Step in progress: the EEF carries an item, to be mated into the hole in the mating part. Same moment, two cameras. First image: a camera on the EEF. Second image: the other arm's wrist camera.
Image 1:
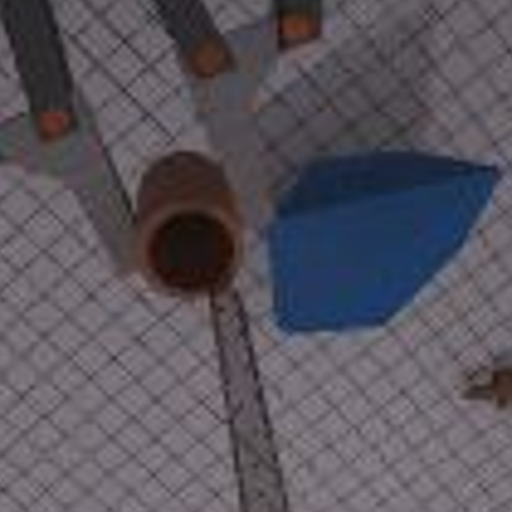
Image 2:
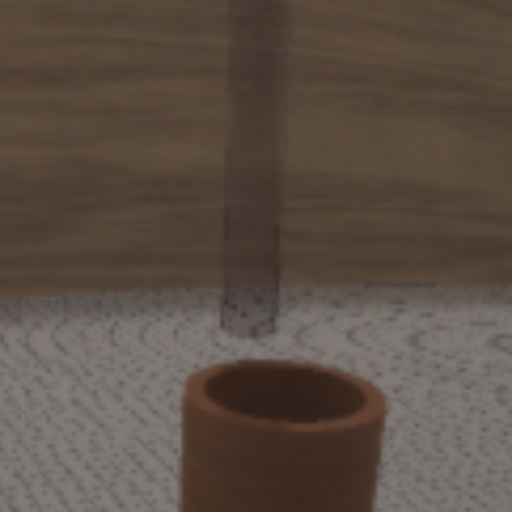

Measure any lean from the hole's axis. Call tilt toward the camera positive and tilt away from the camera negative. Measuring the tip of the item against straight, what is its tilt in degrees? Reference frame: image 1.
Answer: -2°

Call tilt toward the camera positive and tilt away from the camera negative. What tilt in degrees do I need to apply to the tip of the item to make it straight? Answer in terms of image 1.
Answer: +2°

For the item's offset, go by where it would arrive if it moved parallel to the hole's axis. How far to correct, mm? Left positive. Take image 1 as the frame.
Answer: 4 mm

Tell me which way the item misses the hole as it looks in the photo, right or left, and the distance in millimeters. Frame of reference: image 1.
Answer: Right, 4 millimeters

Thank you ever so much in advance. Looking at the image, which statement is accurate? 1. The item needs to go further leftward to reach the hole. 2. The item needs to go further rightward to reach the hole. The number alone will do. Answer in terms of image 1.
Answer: 1

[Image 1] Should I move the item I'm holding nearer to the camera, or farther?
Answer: I should move it nearer.

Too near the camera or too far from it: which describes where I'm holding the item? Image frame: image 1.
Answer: Too far from it.
